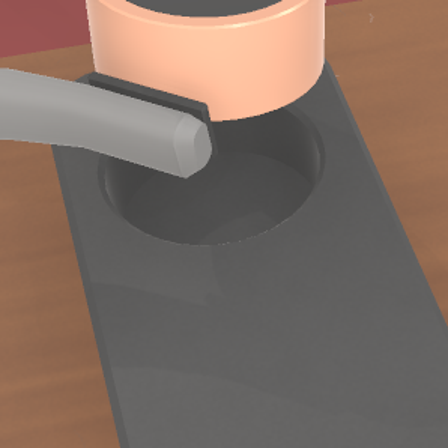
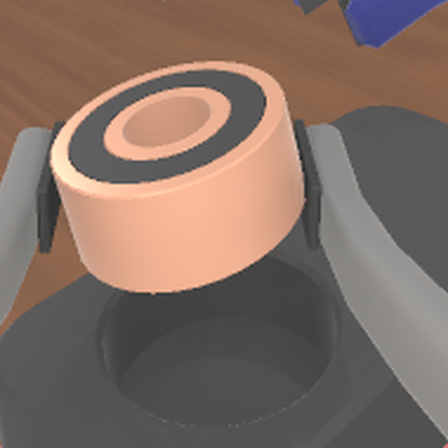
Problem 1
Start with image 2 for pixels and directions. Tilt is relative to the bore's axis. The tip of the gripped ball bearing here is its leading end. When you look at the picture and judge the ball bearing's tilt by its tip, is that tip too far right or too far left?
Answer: The tip is too far right.
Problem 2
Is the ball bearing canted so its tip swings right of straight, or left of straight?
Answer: Right
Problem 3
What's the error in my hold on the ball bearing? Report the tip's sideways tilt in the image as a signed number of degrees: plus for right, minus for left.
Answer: 9.3°
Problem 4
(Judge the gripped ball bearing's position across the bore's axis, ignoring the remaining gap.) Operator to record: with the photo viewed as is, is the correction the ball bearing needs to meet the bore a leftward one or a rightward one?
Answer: Rightward
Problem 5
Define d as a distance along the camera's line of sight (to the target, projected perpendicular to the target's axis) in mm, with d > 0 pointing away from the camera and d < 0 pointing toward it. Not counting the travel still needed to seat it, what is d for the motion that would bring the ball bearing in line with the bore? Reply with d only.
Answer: -1.2
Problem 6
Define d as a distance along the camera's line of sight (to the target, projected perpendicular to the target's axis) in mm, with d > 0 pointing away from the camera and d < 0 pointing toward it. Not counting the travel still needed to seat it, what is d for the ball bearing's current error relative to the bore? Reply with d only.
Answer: 1.2
